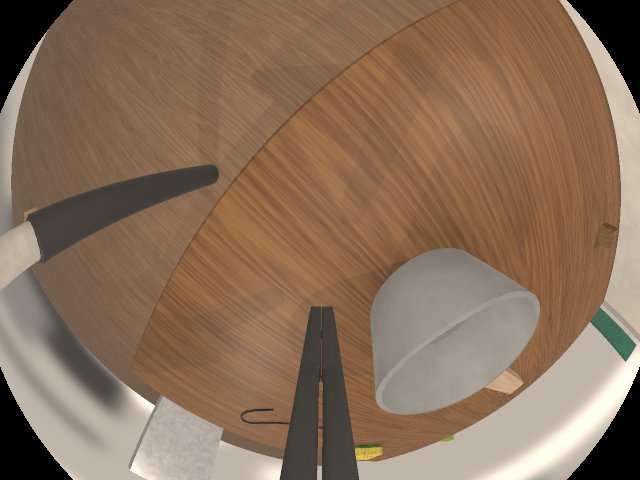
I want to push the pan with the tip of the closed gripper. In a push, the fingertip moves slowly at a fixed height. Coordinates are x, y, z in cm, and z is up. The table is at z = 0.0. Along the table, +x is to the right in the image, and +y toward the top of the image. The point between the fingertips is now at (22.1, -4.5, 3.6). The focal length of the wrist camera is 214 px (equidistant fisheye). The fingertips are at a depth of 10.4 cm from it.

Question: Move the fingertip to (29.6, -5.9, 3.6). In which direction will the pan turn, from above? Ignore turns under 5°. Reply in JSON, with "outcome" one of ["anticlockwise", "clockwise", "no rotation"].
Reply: {"outcome": "clockwise"}

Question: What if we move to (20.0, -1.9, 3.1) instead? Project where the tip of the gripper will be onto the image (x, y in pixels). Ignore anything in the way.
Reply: (278, 266)
